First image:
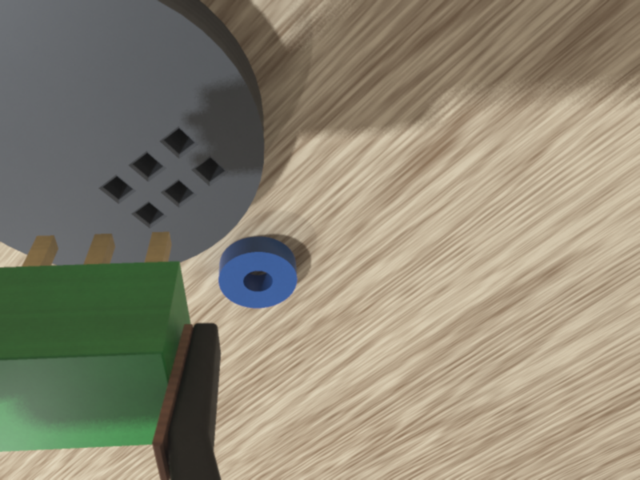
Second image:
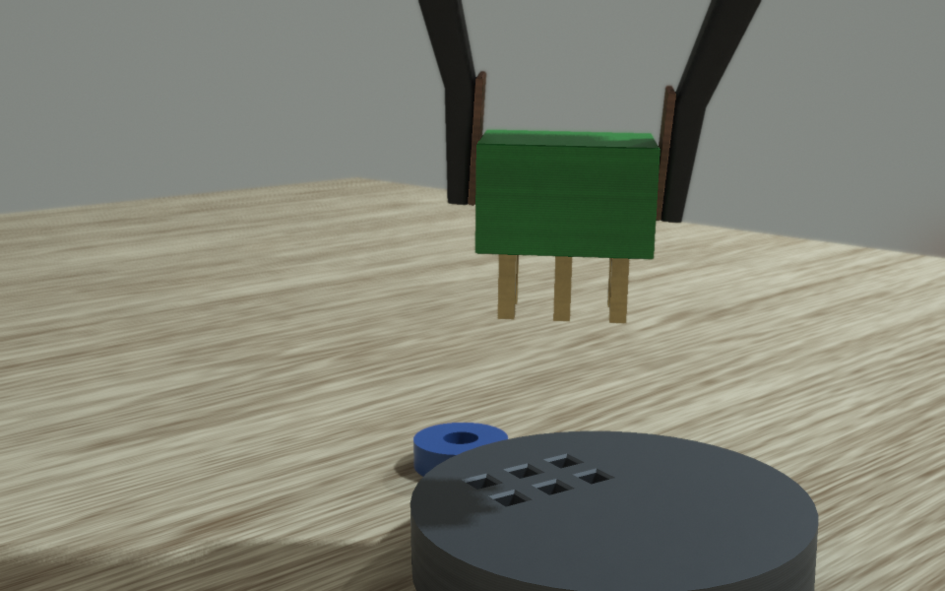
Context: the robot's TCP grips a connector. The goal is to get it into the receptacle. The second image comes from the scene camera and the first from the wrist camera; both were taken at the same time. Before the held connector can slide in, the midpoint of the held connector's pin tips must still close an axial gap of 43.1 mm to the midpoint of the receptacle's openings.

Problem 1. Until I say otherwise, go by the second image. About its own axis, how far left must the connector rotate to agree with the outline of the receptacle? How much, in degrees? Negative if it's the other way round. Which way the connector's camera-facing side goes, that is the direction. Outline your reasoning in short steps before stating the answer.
Across its leading end, its midline runs from (499, 309) to (624, 313)
Matched to the receptacle, that would run from (510, 320) to (611, 303)
So it's rolled about 37° left
Answer: -37
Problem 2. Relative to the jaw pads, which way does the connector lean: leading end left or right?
Right
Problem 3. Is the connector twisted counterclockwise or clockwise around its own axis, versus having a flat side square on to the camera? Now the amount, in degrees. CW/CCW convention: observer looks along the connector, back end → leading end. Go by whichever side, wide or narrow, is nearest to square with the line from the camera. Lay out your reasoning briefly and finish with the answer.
Across its leading end, its midline runs from (499, 309) to (624, 313)
Square to the camera, that would run from (499, 309) to (624, 313)
So it's rolled about 0°
Answer: 0°
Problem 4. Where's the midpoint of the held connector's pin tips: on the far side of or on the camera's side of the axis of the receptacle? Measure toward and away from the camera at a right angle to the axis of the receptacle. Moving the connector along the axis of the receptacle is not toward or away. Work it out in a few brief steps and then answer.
The second image: leading end at (562, 311), receptacle at (538, 478)
The first image: leading end at (110, 261), receptacle at (163, 180)
Let g be the gap along the axis, d the offset away from the second image's camera, and s the offset to the right in the second image
s ≈ 5.3 mm
In the second image it looks 36.6 mm out along the axis: 0.93 g + 0.37 d = 36.6
In the first image it looks 19.7 mm out along the axis: 0.58 g + 0.77 d + 0.26 s = 19.7
Solving: g = 42.7 mm, d = -8.4 mm
Answer: Camera's side
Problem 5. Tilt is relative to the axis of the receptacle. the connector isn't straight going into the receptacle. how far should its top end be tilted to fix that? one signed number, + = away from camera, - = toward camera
+2°
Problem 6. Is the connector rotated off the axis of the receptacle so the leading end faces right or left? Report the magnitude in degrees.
2° left
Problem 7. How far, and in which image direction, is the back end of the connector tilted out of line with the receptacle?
2° to the right
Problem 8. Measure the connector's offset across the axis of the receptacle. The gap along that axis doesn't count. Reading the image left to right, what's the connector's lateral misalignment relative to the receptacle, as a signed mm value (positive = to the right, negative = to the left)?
+5.3 mm
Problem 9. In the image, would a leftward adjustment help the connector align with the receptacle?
Yes
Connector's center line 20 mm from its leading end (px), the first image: (89, 328)
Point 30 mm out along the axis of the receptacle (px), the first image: (150, 251)
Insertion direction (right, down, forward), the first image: [-0.08, -0.65, 0.76]
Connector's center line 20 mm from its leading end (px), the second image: (565, 222)
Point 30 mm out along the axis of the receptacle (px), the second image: (538, 357)
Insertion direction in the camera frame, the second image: [0.01, 0.98, 0.22]
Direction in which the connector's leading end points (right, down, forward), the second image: [-0.01, 0.96, 0.26]
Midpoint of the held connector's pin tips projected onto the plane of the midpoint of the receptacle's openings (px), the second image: (560, 493)
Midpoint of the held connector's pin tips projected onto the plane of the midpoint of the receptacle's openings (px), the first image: (137, 154)
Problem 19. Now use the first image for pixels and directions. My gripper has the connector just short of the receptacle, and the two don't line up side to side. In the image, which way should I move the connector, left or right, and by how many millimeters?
Right, 8.1 mm
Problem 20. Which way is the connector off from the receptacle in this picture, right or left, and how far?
Left, 8.1 mm
